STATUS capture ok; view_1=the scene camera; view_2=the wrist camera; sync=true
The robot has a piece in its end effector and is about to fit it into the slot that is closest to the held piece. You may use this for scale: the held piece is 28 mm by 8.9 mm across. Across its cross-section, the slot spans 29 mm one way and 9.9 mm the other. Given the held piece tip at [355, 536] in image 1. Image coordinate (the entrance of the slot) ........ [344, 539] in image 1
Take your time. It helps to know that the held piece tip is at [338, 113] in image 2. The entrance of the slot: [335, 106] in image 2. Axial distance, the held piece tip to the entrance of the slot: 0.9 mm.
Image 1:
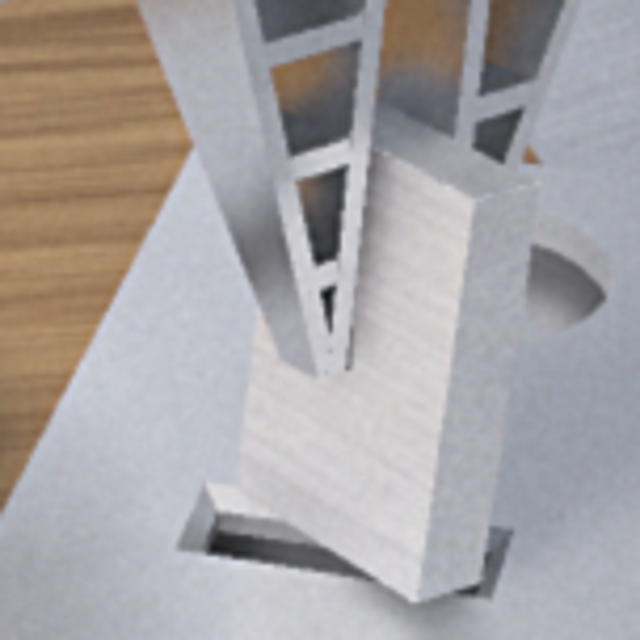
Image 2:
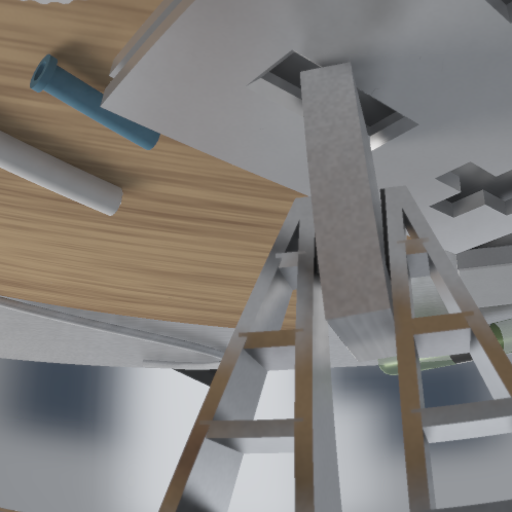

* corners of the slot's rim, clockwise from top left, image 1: [219, 494], [492, 536], [475, 586], [197, 542]
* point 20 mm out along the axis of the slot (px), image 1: [354, 372]
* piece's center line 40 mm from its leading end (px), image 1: [404, 180]
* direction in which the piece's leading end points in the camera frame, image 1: [-0.07, 0.91, 0.41]
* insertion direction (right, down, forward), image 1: [0.01, 0.88, 0.48]
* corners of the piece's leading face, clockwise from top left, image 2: [299, 71], [350, 61], [371, 148], [329, 156]
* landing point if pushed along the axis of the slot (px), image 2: [338, 109]
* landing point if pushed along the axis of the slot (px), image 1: [355, 543]

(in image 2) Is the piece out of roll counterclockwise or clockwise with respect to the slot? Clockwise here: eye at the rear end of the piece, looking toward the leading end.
clockwise

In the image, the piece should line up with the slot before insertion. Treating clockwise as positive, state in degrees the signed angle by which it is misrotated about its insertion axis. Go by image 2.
+37°

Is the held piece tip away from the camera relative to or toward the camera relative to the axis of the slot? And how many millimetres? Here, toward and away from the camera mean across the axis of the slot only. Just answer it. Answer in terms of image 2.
away, 1.1 mm

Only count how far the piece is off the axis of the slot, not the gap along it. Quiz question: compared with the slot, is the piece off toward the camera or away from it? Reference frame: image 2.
Away from it

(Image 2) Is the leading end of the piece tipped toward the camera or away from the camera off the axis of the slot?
away

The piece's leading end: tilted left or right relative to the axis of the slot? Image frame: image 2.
left

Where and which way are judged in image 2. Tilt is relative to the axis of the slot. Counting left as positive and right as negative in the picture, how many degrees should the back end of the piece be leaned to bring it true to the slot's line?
6°

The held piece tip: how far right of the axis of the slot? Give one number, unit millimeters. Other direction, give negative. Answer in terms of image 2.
+0.6

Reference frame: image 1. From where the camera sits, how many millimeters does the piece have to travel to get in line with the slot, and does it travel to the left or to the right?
1.1 mm, to the left

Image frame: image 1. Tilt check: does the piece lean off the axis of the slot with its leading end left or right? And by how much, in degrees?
left, 4°

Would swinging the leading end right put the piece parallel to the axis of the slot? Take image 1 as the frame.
yes
